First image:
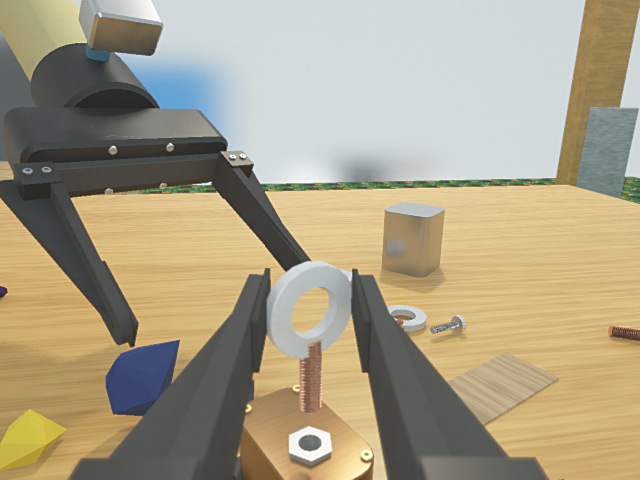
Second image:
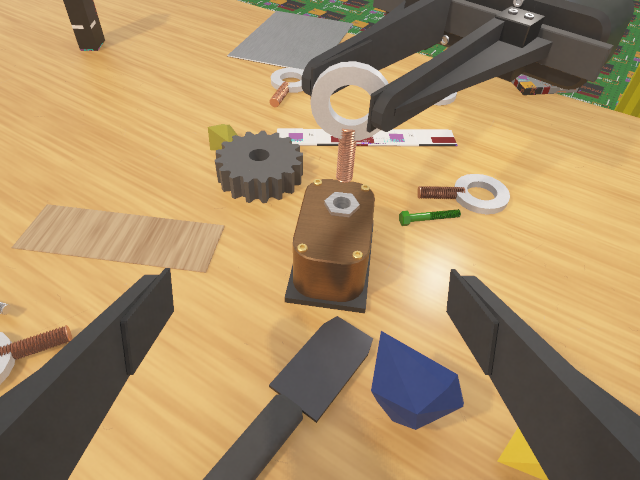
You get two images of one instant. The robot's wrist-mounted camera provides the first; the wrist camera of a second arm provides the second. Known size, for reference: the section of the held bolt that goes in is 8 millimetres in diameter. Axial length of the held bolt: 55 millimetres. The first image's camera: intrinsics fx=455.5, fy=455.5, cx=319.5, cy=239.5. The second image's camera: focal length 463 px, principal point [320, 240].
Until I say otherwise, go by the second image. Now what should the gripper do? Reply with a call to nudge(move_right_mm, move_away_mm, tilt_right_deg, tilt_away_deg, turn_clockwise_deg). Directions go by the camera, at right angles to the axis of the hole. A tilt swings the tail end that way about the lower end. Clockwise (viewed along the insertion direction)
nudge(0.0, 0.0, 0, 0, 0)
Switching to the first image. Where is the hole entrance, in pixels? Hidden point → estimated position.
[310, 442]
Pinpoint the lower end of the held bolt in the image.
[310, 407]
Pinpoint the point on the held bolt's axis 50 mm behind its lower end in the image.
[310, 278]
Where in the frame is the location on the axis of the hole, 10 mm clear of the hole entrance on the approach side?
[310, 420]
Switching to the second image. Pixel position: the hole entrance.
[342, 202]
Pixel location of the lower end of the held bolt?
[344, 177]
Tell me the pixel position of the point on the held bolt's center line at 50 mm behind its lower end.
[353, 76]
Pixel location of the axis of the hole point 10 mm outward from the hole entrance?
[343, 186]
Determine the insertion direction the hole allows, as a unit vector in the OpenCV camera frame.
[-0.04, 0.69, 0.72]
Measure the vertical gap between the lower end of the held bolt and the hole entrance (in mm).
15.5 mm
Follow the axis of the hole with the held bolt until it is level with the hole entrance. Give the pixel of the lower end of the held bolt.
[342, 202]
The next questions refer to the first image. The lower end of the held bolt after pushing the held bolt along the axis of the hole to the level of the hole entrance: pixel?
[310, 442]
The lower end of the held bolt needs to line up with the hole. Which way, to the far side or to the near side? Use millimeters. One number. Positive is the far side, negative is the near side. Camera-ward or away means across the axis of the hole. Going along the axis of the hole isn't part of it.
0.0
